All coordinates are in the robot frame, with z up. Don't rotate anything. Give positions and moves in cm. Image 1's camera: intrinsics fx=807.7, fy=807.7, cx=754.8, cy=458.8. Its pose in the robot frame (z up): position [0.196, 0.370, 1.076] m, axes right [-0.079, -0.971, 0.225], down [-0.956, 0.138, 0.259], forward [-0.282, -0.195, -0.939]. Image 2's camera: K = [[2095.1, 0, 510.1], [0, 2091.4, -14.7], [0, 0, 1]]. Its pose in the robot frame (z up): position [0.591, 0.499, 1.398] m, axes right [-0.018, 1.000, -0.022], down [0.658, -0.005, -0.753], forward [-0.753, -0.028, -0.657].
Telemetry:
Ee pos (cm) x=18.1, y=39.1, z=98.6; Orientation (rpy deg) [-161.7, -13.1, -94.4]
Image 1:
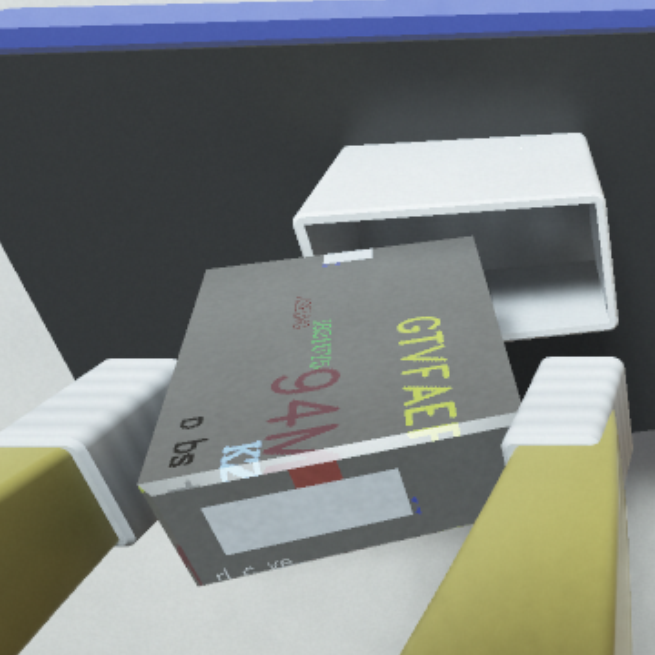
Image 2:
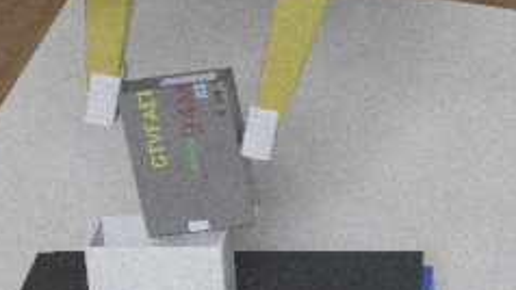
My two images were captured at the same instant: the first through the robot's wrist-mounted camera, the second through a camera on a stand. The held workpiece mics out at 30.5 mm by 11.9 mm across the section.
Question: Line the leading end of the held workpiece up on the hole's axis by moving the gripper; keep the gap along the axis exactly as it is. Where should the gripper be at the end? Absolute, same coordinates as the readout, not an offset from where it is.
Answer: x=18.1, y=37.8, z=98.6
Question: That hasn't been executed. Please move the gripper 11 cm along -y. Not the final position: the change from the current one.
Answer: x=0.0, y=-11.0, z=0.0
